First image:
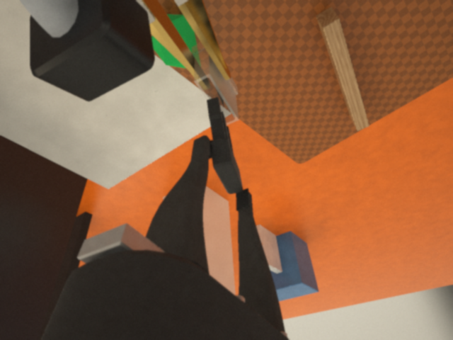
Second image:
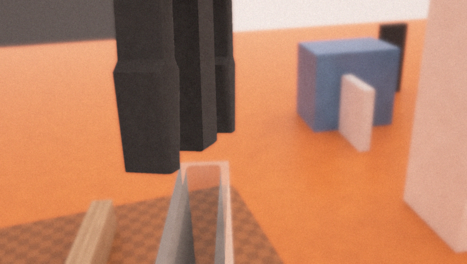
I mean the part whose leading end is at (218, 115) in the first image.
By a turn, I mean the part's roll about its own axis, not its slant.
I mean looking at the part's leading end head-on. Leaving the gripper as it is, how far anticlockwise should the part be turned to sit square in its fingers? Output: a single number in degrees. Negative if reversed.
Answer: -17.3
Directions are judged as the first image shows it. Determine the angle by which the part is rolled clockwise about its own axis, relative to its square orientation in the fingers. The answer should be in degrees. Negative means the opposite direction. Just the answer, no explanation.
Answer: +17.3
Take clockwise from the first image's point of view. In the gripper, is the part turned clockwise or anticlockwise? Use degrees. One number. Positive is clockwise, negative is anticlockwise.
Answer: +17.3
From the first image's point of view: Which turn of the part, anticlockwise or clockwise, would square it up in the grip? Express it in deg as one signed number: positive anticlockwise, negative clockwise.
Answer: +17.3
